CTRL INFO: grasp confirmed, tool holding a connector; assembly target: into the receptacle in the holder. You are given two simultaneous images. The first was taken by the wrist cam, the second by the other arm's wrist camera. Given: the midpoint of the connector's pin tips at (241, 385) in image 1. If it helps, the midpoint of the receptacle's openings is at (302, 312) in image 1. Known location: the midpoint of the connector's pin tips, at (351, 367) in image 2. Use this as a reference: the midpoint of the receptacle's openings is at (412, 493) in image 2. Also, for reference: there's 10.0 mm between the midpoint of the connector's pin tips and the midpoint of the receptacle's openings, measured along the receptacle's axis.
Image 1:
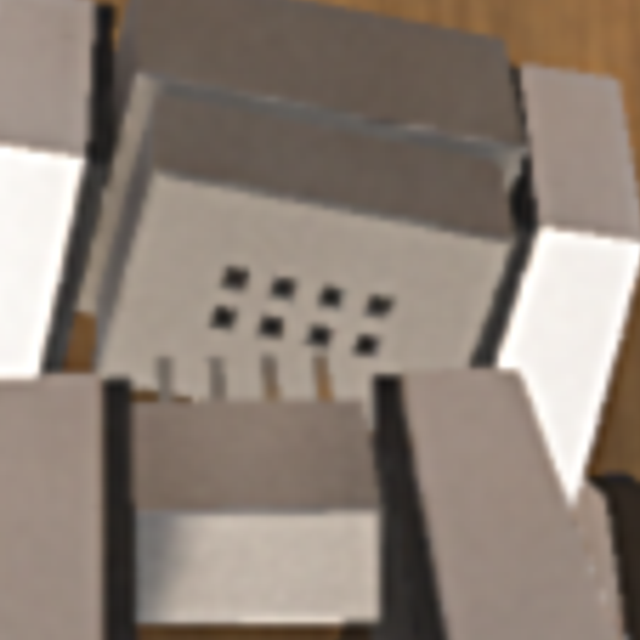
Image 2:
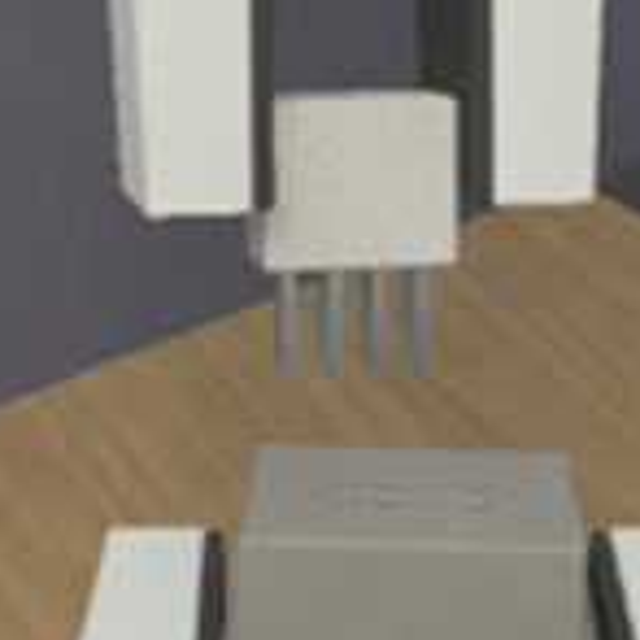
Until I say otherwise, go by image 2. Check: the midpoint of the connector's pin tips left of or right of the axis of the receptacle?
Left
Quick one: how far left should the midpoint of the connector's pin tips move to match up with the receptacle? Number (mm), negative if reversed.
-5
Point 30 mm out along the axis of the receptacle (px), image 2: (417, 124)
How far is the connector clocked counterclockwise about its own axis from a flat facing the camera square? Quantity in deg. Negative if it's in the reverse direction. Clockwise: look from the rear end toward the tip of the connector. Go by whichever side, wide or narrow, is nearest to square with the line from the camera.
11.5
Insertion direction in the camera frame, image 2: [-0.01, 0.98, 0.18]
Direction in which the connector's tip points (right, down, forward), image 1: [0.01, -0.26, 0.96]
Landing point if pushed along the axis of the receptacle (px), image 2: (350, 487)
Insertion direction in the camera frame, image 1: [0.02, -0.42, 0.91]
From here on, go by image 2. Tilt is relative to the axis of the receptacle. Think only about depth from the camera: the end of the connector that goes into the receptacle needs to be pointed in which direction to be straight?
Away from the camera
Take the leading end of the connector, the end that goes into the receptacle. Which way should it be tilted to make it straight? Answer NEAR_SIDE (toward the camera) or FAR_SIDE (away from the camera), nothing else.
FAR_SIDE
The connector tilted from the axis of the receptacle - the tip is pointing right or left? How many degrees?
1.2° right
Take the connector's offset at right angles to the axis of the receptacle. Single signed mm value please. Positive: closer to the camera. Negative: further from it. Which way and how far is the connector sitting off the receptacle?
-1
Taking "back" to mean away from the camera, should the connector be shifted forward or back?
forward
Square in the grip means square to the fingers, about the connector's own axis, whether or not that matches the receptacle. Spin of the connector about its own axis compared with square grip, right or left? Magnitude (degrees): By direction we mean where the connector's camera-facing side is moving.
0.0°
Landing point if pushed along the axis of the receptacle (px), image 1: (237, 291)
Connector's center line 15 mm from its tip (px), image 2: (350, 177)
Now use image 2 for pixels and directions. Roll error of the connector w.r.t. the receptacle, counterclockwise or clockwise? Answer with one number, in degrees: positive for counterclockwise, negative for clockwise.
13.8
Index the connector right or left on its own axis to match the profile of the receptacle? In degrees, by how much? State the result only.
13.8° left
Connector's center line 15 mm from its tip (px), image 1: (252, 509)
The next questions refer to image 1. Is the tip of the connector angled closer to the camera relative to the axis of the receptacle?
No
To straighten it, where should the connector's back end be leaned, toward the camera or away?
It should be leaned away from the camera.
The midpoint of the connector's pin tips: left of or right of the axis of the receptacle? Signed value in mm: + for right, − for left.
-4
